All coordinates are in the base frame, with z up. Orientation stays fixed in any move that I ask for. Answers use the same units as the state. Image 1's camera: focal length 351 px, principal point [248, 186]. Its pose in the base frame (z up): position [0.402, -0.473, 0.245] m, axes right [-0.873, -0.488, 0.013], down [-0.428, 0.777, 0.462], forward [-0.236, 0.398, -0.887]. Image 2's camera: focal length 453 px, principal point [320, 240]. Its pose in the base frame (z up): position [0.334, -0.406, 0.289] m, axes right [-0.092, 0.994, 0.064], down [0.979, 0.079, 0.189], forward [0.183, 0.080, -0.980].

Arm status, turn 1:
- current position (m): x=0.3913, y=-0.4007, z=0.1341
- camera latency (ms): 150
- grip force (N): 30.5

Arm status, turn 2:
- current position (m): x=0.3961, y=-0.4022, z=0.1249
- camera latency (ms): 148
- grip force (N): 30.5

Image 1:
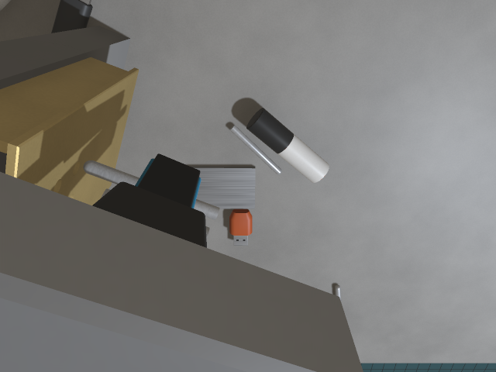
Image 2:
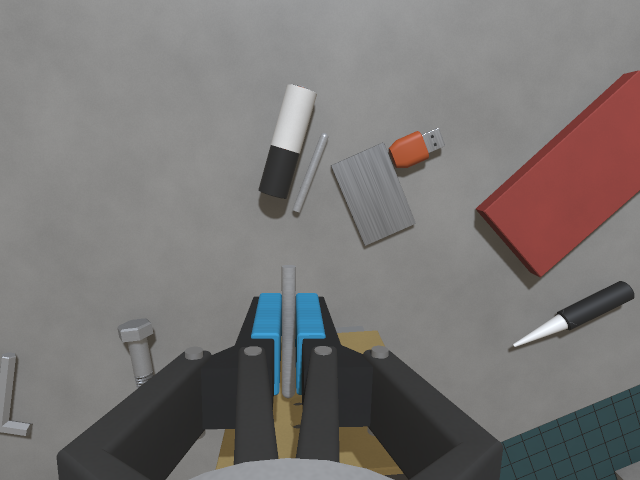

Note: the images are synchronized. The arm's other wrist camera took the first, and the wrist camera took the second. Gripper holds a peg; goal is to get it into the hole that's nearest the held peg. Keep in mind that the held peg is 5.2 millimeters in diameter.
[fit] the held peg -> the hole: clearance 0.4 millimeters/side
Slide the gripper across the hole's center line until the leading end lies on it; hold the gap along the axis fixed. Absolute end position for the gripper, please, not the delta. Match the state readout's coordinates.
x=0.3956, y=-0.3986, z=0.1232
